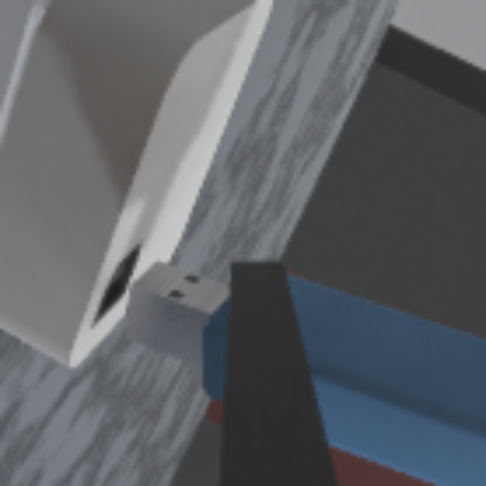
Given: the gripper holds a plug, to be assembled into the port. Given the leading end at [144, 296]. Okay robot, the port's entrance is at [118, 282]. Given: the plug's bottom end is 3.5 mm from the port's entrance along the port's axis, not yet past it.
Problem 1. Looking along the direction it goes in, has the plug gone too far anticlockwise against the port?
Yes

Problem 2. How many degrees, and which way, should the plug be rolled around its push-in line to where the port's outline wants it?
10.6° clockwise.

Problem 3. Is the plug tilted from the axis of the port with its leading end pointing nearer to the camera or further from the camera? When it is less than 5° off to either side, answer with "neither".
further

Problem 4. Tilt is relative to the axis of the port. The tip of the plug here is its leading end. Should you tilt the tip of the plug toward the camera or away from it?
toward

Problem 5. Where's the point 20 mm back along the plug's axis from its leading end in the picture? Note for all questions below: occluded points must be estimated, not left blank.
[293, 351]

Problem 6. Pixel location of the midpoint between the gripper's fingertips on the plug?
[254, 320]

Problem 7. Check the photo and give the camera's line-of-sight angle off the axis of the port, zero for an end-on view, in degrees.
78.4°

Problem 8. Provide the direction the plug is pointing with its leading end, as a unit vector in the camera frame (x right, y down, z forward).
[-0.86, -0.25, 0.45]

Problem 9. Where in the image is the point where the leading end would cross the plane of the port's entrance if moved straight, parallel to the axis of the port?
[118, 282]

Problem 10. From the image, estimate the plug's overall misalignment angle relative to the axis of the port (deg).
18.2°
